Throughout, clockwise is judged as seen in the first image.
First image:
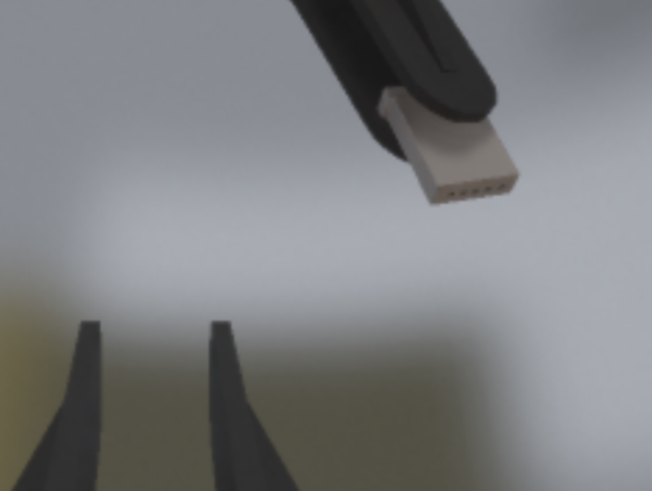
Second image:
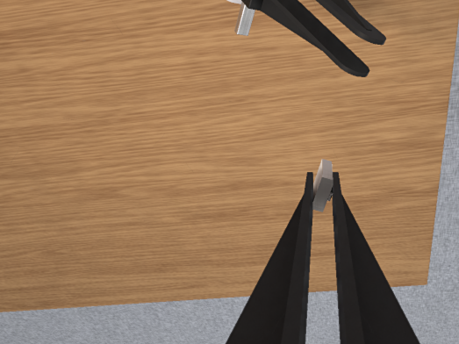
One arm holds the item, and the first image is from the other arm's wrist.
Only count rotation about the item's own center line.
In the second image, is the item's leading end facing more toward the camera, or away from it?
away

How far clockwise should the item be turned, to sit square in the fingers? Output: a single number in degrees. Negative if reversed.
18

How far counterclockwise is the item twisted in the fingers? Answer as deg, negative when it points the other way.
18
